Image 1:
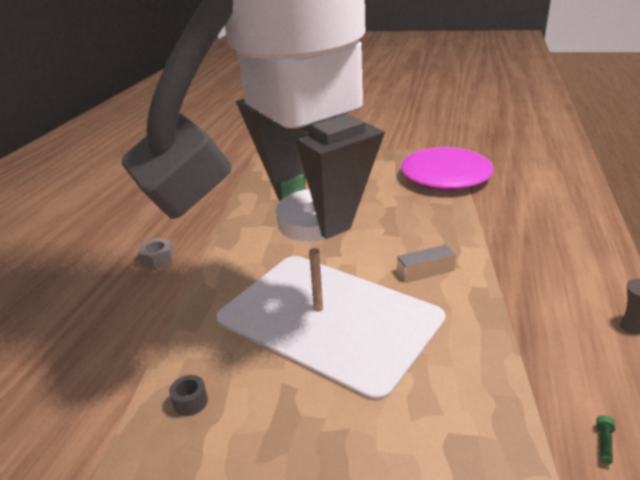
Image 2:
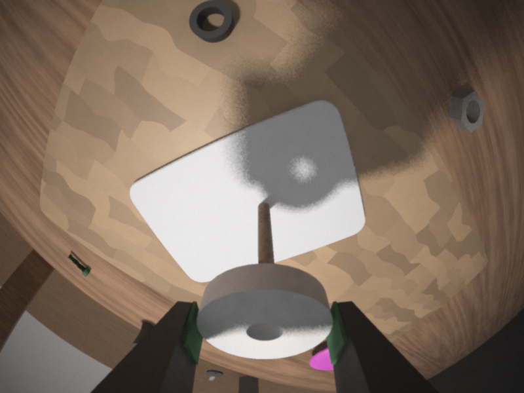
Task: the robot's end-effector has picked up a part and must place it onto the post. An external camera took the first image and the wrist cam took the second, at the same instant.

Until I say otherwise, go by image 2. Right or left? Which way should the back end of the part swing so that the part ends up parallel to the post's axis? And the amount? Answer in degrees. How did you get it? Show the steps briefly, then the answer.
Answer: Leading end at [264, 307]
10 mm back along its center line: [264, 329]
If it were straight, that would be at [265, 330]
The difference has a component of 0.7 px left
At about 2.96 px/mm, that's 0.7 / 2.96 = 0.2 mm
Its back end leans asin(0.2 / 10) = 1° that way, so its leading end points right
Answer: 1° right

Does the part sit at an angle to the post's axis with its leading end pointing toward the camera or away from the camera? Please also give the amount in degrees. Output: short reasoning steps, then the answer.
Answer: If it were straight, the part would be seen about 55° from end-on
It's seen about 53° from end-on
Its back end leans 55 - 53 = 2° toward the camera, so its leading end points away from the camera
Answer: 2° away
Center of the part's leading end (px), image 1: [313, 221]
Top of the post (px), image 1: [314, 250]
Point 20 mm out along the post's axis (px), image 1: [312, 225]
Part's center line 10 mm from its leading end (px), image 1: [311, 208]
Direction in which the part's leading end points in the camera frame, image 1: [0.07, 0.82, 0.57]
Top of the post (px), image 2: [266, 264]
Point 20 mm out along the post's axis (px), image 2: [267, 300]
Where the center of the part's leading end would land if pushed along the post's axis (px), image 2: [263, 264]
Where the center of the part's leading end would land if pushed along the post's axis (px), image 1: [315, 251]

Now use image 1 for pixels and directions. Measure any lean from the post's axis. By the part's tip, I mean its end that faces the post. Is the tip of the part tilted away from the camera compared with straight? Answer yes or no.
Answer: yes

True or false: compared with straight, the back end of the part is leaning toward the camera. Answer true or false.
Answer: true
